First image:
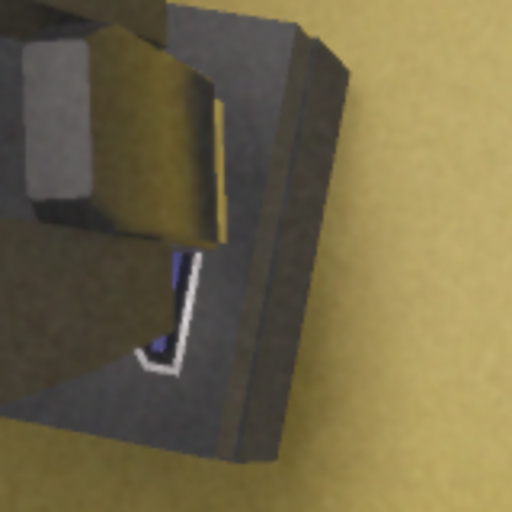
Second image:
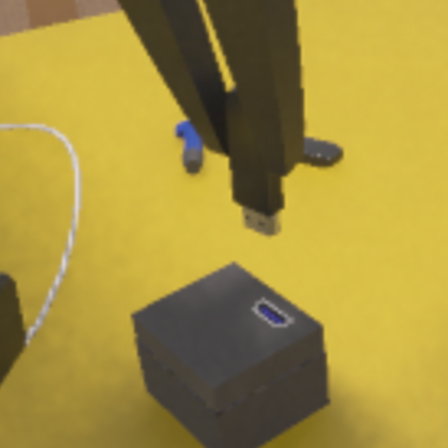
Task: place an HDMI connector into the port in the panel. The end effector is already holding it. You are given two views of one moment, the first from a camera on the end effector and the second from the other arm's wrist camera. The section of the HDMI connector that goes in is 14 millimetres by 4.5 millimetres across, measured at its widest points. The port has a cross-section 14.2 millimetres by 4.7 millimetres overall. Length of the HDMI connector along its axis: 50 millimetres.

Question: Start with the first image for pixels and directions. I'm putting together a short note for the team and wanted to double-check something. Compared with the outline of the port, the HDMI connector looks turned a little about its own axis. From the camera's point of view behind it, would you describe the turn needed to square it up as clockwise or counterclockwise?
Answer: Clockwise
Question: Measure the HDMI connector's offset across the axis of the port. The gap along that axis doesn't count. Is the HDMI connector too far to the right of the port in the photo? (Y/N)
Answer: Y
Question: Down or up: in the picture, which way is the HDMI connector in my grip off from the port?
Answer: up
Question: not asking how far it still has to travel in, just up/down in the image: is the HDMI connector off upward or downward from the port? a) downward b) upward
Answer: b
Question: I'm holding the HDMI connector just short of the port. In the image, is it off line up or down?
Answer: up
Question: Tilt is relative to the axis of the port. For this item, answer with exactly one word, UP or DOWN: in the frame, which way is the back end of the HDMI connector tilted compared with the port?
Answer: DOWN
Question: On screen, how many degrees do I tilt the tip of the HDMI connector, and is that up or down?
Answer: 2°, down
